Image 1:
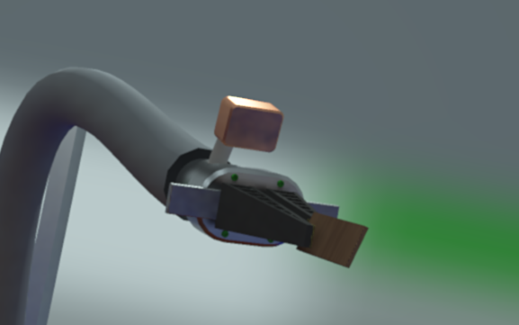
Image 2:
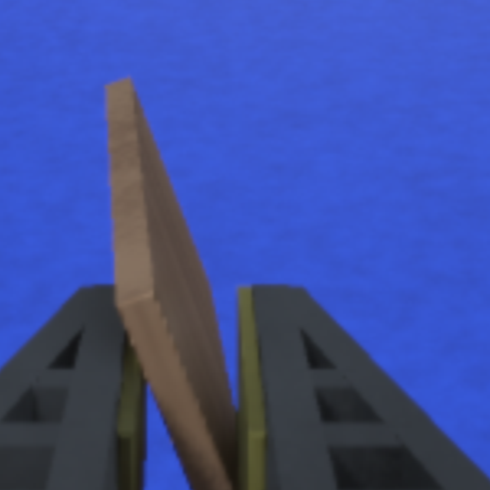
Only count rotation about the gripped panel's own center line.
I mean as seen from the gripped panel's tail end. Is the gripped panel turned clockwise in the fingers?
No
